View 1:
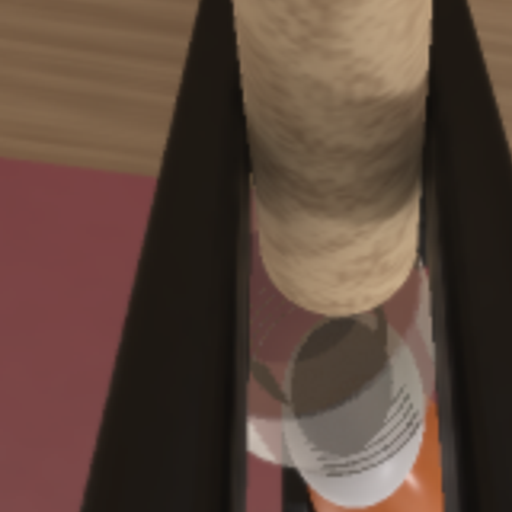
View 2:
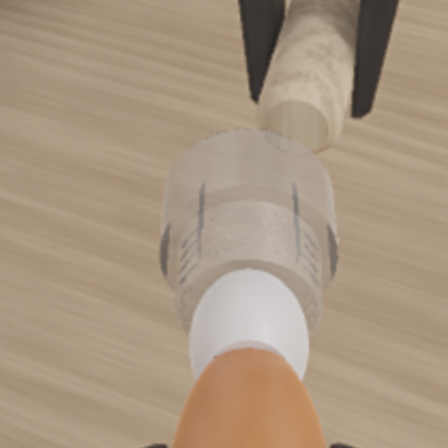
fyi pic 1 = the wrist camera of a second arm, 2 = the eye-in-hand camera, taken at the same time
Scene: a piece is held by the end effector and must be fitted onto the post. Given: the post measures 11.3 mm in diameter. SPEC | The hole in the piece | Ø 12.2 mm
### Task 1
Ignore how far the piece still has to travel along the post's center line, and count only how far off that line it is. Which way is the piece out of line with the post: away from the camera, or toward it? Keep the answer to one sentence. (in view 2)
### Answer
It is out of line away from the camera.
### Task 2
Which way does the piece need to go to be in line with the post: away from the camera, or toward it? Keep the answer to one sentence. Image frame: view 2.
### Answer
It needs to go toward the camera.
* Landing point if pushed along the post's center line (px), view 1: [285, 221]
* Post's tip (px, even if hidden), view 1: [338, 249]
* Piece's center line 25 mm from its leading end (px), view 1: [351, 402]
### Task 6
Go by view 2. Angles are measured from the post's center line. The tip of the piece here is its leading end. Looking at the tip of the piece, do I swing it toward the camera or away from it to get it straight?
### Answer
Toward
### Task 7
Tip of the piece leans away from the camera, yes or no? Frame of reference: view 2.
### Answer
Yes
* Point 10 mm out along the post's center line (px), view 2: [283, 174]
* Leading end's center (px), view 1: [290, 289]
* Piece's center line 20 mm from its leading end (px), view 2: [248, 308]
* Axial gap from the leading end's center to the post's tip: 12.8 mm
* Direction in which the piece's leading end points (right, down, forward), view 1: [-0.19, -0.59, -0.79]
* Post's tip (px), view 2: [296, 126]
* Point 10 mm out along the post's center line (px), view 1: [340, 302]
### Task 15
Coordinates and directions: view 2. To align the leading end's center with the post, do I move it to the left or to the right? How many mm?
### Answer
3.3 mm right
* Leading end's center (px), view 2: [248, 199]
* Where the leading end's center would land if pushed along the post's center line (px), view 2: [267, 138]
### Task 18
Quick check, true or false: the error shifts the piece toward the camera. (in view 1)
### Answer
False
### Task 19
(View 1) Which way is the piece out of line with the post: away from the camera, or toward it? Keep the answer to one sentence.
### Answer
It is out of line away from the camera.
